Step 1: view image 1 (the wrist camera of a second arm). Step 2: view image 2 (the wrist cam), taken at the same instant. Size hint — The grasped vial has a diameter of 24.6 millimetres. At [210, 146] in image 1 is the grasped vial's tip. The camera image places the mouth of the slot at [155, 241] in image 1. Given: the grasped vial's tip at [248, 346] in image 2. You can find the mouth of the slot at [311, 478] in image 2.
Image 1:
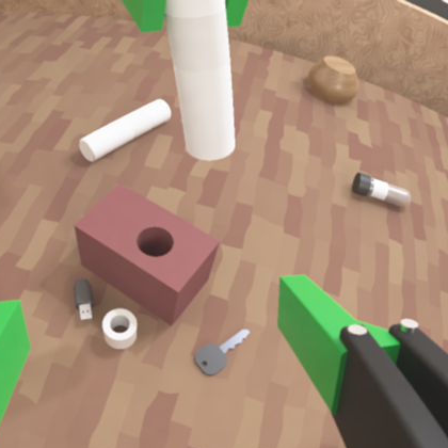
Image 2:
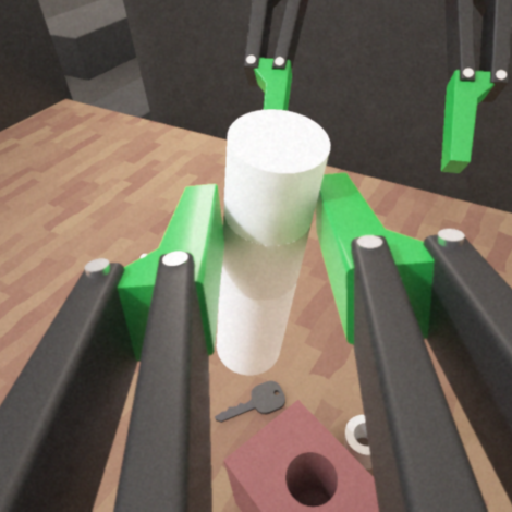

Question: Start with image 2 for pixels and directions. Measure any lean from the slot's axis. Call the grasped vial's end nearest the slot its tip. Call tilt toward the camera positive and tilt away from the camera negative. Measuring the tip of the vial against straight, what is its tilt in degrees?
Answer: -8°
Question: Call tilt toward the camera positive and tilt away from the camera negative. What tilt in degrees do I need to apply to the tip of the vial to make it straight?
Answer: +8°
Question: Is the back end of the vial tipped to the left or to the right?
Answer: right
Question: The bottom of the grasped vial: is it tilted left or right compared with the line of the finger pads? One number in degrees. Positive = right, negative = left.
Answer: -9
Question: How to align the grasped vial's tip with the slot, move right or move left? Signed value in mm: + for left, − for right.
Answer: -21.2
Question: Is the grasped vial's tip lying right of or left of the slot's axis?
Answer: left
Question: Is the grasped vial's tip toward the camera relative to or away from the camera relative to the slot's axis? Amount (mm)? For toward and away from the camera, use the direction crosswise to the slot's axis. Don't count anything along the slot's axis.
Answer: away, 11.9 mm
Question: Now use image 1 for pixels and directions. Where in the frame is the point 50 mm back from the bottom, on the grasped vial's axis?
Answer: [201, 59]
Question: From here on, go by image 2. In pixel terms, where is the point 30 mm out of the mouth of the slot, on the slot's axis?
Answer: [310, 448]
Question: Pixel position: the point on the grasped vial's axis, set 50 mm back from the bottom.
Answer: [260, 267]
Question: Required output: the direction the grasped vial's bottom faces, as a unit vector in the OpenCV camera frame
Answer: [-0.08, 0.70, 0.71]
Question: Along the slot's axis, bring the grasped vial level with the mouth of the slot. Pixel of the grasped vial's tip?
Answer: [266, 457]
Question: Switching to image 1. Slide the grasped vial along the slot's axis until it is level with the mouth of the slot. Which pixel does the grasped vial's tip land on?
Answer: [190, 247]
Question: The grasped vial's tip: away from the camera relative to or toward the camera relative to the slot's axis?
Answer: toward
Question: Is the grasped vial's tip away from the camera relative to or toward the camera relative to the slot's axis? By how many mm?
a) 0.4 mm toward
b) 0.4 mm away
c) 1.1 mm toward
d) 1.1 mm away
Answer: c
